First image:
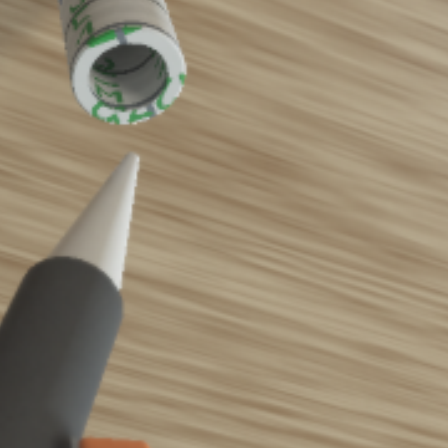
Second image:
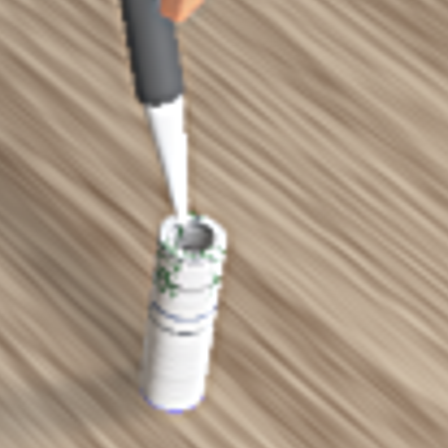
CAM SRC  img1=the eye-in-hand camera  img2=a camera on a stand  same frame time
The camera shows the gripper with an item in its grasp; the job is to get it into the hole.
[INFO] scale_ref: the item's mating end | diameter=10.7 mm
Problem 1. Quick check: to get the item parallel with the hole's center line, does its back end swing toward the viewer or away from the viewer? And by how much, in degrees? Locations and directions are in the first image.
away, 13 deg
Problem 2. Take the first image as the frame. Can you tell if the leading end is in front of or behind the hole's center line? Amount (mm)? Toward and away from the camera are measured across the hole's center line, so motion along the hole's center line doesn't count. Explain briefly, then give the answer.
The first image: leading end at (131, 158), hole at (128, 77)
The second image: leading end at (182, 223), hole at (192, 235)
Let g be the gap along the axis, d the offset away from the first image's camera, and s the offset to the right in the first image
s ≈ -2.2 mm
In the first image it looks 11.7 mm out along the axis: 0.54 g + 0.84 d + 0.01 s = 11.7
In the second image it looks 2.8 mm out along the axis: 0.72 g - 0.69 d - 0.06 s = 2.8
Solving: g = 10.6 mm, d = 7.2 mm
So: behind, 7.2 mm
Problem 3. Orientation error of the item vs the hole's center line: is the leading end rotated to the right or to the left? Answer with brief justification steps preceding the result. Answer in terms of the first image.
Leading end at (131, 158)
50 mm back along its center line: (42, 368)
If it were straight, that would be at (193, 430)
The difference has a component of 129.9 px to the left
At about 9.3 px/mm, that's 129.9 / 9.3 = 14.0 mm
Its back end leans asin(14.0 / 50) = 16° that way, so its leading end points to the right
So: right
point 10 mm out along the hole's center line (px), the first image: (137, 114)
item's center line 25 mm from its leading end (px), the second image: (168, 137)
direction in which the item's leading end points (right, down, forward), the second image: [0.20, 0.91, 0.35]
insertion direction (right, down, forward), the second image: [0.00, 0.79, 0.62]
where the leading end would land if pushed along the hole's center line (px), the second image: (178, 252)
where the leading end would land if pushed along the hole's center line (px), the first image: (122, 118)
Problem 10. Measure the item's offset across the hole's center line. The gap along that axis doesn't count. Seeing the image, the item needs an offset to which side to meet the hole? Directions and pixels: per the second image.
The right
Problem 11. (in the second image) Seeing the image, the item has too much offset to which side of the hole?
The left
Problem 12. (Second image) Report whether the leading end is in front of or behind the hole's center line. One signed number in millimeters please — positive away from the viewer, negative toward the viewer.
-6.9
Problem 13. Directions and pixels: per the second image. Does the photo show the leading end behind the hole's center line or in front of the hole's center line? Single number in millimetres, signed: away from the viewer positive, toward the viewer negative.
-6.9
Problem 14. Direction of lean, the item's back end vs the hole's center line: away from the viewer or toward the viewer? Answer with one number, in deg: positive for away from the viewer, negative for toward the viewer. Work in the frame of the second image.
14
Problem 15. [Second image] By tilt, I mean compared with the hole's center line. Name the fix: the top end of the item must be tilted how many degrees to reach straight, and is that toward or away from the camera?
14 degrees toward the camera
